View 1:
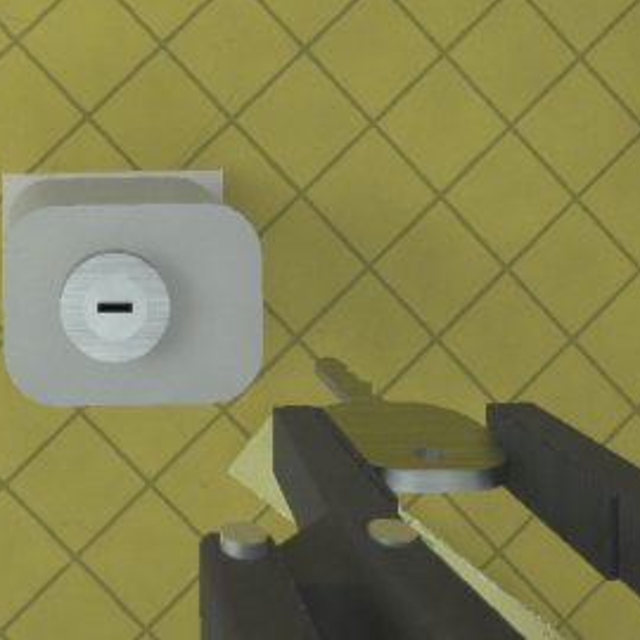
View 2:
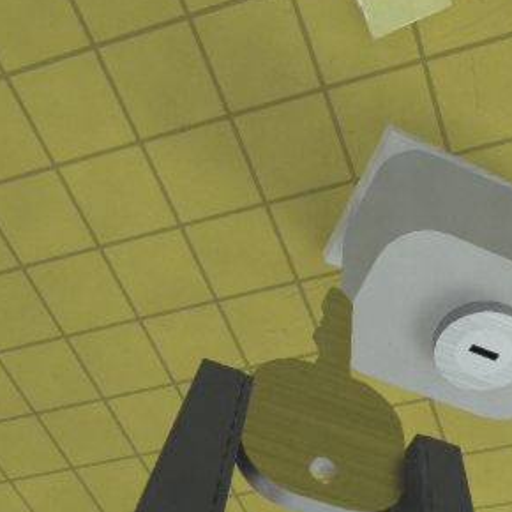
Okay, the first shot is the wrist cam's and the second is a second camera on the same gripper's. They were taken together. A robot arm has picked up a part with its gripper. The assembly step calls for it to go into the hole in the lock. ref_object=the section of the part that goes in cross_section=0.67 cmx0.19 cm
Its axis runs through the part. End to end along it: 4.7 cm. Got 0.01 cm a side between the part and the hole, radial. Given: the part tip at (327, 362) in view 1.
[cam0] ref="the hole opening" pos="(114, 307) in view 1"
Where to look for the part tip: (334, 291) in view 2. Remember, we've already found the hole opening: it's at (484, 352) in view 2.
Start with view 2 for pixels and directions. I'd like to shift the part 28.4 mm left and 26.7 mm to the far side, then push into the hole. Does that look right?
No. That move goes the wrong way. Shift the part 28.4 mm right and 26.7 mm to the far side. Then push it straight in.
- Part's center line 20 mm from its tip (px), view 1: (368, 403)
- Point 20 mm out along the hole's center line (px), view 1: (125, 339)
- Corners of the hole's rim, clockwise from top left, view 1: (97, 302), (132, 302), (132, 312), (97, 313)
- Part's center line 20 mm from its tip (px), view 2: (328, 363)
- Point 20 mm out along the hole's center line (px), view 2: (499, 420)
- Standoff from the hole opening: 10.9 mm
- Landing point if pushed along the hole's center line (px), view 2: (337, 260)
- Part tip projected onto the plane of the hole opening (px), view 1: (309, 343)
